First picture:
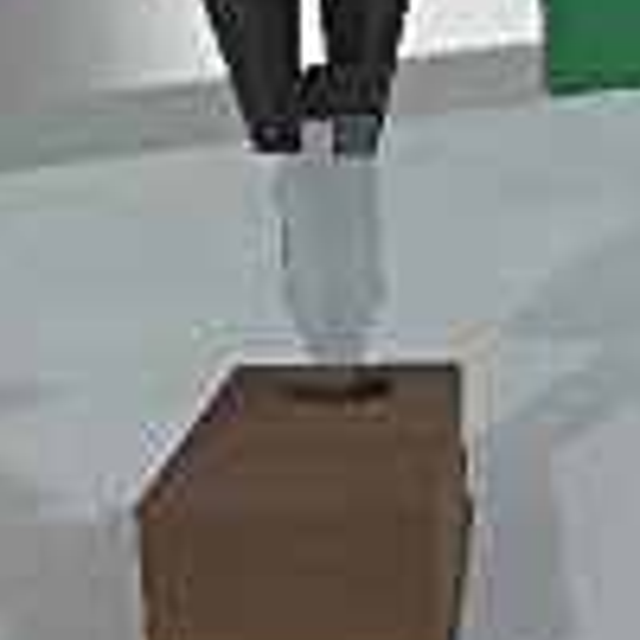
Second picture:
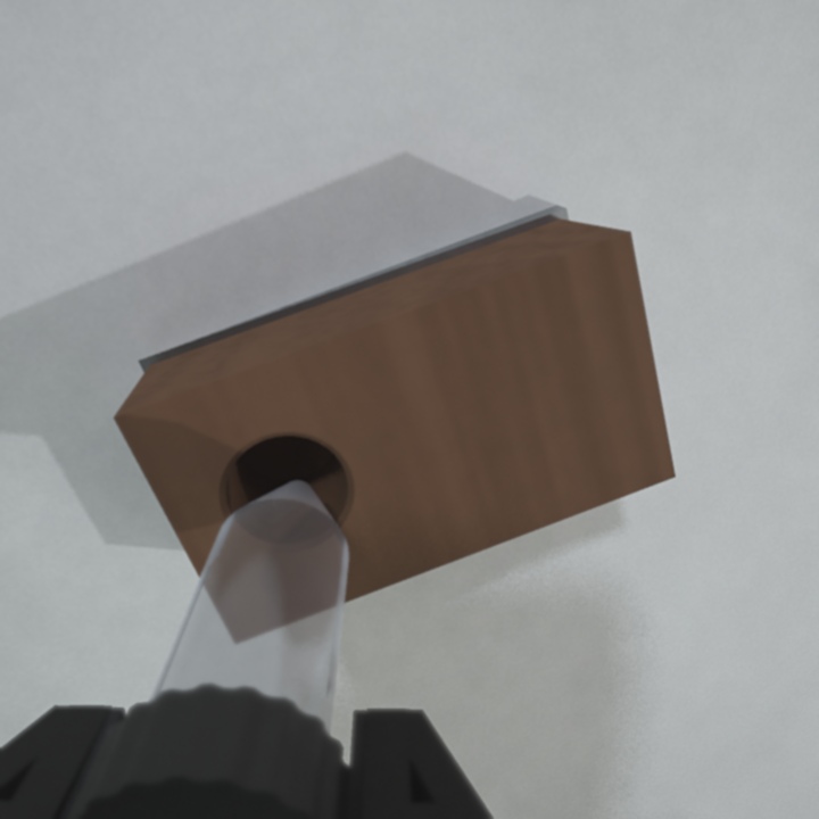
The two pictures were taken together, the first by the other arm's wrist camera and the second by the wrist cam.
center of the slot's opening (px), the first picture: (341, 389)
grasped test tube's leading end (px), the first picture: (339, 388)
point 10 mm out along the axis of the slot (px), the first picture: (337, 316)
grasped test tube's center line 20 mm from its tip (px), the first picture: (331, 239)
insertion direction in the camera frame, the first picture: [0.04, 0.97, 0.22]
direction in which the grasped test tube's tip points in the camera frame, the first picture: [0.05, 1.00, 0.06]
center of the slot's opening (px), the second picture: (288, 494)
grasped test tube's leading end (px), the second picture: (298, 492)
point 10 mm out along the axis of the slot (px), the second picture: (288, 538)
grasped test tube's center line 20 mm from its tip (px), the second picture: (268, 610)
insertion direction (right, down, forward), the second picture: [-0.17, -0.34, 0.93]
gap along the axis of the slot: 0.4 mm
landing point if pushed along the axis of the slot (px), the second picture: (298, 491)
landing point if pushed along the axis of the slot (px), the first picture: (339, 391)

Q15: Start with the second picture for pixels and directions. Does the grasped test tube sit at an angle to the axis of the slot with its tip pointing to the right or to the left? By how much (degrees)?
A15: right, 9 degrees

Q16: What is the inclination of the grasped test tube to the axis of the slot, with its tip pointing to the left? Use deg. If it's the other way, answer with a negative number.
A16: -9

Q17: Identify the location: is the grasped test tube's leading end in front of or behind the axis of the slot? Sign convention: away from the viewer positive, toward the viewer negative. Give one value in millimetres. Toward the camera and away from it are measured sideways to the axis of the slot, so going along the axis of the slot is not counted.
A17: -0.3

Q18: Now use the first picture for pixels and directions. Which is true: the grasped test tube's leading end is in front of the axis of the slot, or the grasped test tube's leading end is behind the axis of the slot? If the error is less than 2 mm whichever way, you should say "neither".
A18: neither

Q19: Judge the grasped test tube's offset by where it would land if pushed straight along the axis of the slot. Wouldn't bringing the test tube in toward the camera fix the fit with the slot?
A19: No
